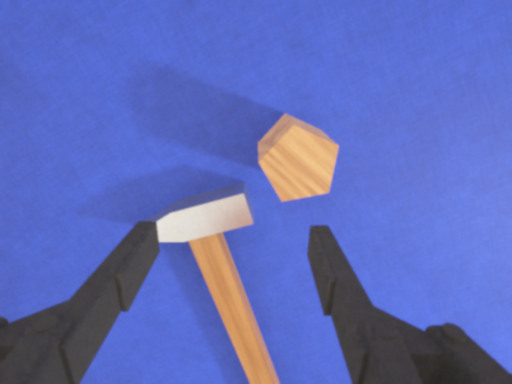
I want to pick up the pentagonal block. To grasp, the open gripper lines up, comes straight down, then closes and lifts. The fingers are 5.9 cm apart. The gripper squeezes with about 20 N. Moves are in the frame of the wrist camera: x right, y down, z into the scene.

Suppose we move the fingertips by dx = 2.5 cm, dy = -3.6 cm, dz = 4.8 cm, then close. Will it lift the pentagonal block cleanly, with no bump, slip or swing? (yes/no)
yes

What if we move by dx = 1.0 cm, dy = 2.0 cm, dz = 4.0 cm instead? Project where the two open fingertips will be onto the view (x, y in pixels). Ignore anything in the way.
(203, 262) and (314, 265)

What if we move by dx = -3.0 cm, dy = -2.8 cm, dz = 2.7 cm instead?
(115, 170) and (236, 173)

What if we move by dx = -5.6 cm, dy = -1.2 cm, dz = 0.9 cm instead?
(34, 205) and (173, 208)

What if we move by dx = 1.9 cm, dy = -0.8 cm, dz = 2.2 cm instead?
(215, 213) and (341, 216)

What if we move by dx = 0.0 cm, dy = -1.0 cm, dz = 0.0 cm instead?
(157, 212) and (307, 215)

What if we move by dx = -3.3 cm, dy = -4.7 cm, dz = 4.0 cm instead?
(120, 137) and (232, 140)
